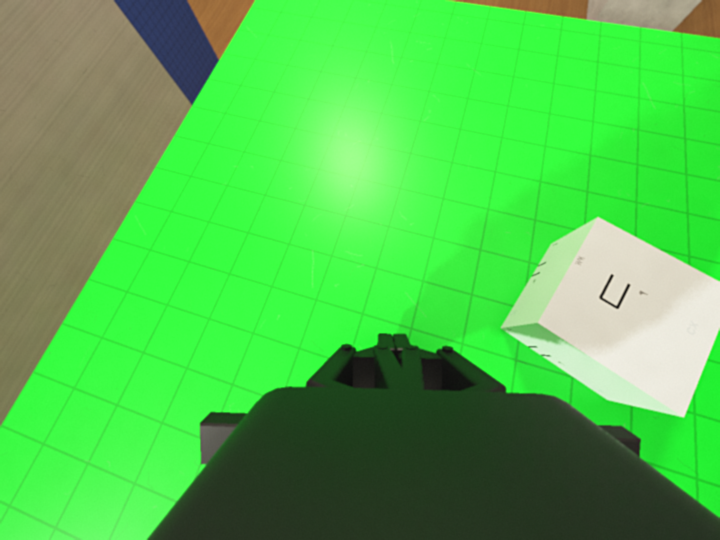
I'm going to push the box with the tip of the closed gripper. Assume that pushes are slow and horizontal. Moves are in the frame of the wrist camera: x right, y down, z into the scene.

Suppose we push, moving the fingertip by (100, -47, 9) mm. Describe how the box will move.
It slides, and turns clockwise by about 50° (seen from above).
